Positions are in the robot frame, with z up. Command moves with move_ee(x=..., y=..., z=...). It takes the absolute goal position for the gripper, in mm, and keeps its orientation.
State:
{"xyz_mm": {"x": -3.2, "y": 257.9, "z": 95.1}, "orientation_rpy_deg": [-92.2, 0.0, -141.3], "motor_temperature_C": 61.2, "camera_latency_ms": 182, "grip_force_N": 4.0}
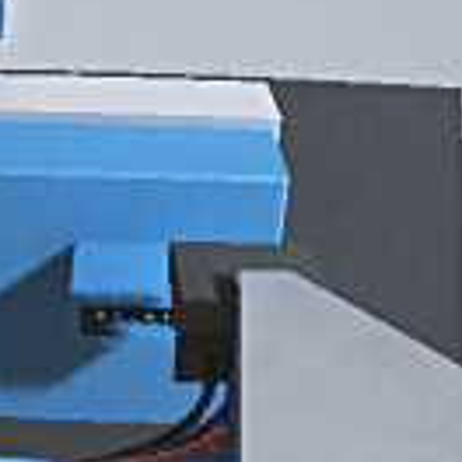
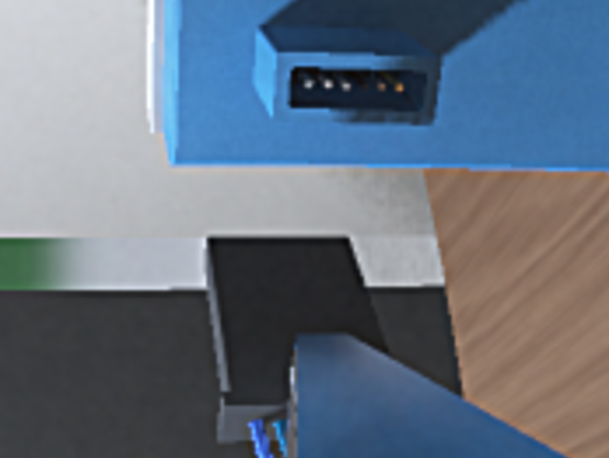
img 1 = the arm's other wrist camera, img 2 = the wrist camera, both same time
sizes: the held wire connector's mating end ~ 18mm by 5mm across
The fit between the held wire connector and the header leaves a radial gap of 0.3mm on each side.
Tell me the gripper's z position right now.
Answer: 95.1
